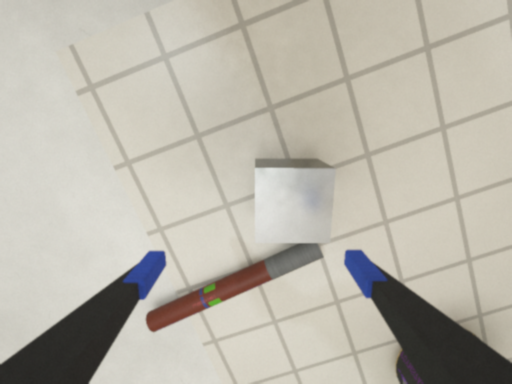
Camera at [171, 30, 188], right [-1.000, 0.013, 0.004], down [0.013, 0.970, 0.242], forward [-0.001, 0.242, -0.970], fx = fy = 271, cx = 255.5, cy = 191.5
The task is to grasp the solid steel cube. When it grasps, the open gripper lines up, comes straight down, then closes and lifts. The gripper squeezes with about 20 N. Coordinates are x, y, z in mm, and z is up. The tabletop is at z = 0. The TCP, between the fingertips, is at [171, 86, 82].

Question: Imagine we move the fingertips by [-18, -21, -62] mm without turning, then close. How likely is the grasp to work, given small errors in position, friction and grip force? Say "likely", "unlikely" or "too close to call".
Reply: likely

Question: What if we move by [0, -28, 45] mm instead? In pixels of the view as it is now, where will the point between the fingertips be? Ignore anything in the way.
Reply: [254, 241]

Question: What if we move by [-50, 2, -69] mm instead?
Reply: [329, 210]

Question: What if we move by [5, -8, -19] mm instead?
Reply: [244, 223]

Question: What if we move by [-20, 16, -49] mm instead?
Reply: [287, 242]

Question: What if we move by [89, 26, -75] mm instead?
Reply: [131, 242]

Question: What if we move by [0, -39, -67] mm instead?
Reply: [254, 150]

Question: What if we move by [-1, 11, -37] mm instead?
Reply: [257, 244]

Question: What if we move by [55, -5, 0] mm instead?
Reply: [124, 248]
